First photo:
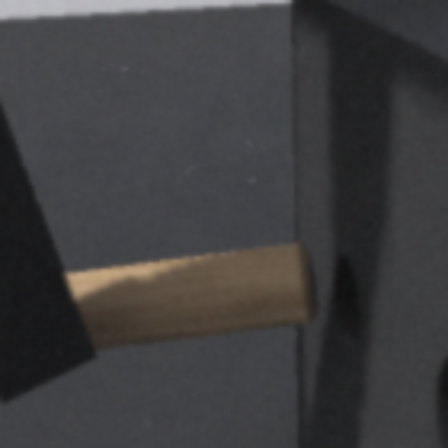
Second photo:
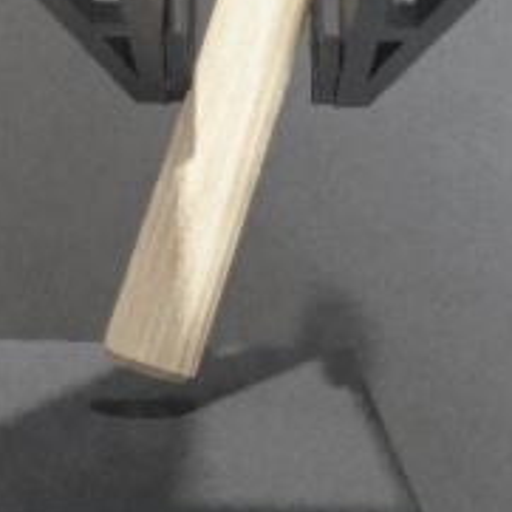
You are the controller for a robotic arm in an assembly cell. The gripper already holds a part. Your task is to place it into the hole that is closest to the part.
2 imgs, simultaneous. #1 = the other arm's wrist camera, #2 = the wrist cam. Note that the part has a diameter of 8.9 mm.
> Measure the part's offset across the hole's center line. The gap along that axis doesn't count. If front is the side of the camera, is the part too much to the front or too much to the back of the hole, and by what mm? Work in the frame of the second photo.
Too much to the front, 2.3 mm.

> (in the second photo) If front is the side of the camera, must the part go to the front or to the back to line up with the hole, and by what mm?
To the back, 2.3 mm.

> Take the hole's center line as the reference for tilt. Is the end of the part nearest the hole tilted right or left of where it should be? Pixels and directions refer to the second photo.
left

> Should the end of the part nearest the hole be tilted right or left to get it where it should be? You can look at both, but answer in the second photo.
right

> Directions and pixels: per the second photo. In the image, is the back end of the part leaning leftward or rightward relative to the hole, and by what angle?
Rightward, 17°

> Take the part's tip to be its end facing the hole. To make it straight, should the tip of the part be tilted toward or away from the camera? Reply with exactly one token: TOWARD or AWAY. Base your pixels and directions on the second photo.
AWAY

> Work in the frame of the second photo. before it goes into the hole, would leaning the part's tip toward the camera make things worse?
yes
